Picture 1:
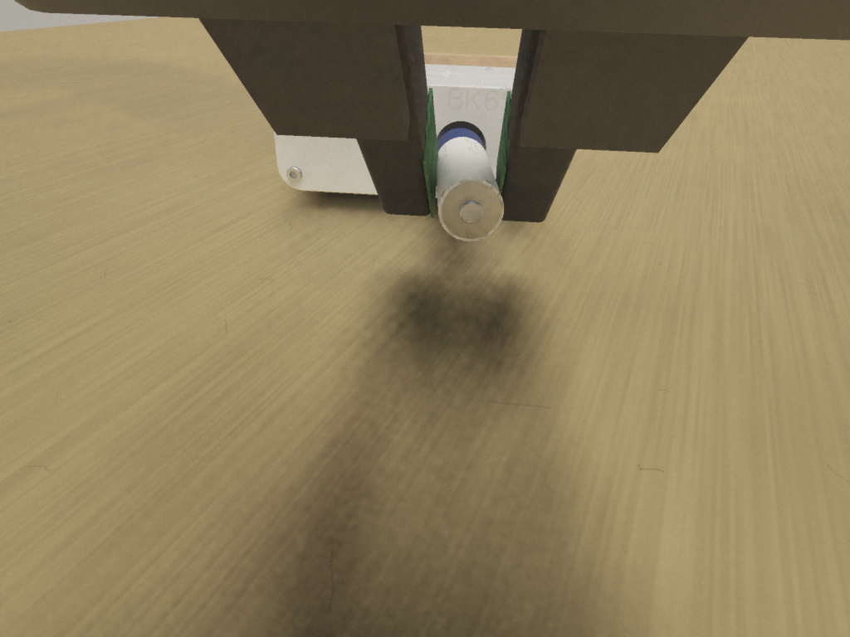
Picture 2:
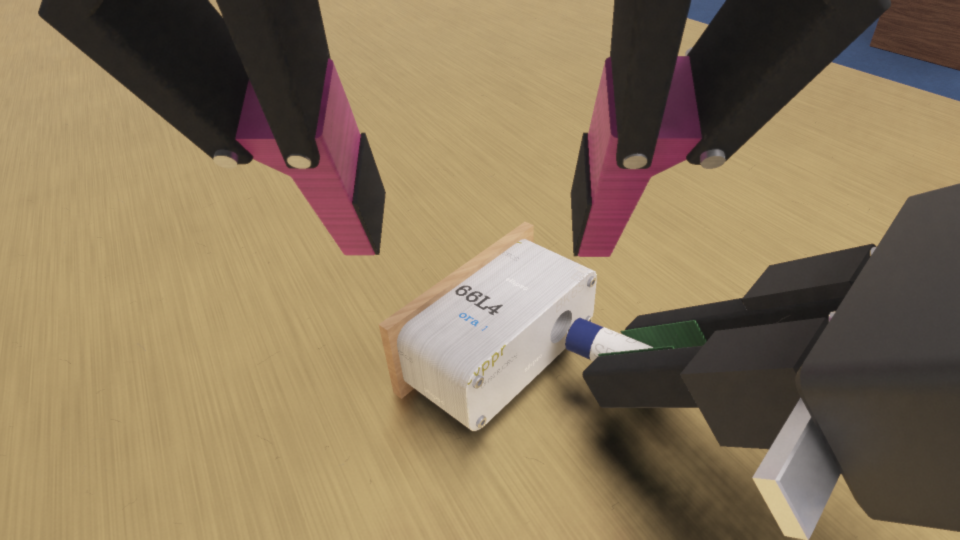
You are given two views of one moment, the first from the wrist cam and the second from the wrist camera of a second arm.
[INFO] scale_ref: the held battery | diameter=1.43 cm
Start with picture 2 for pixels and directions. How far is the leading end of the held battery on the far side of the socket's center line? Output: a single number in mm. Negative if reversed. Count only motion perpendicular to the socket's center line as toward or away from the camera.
0.0
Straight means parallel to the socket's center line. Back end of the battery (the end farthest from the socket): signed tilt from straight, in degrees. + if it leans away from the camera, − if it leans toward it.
2°
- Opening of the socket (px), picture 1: (460, 147)
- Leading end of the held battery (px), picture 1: (459, 153)
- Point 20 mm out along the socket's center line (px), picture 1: (457, 167)
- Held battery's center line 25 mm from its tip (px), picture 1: (464, 178)
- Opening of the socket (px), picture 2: (561, 326)
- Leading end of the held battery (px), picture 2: (573, 333)
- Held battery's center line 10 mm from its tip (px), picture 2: (595, 342)
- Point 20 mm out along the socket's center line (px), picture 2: (602, 349)
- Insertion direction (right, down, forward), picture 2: [-0.74, -0.39, 0.55]
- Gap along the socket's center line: 6.0 mm
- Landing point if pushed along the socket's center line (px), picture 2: (561, 326)
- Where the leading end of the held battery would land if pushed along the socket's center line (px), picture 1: (460, 147)
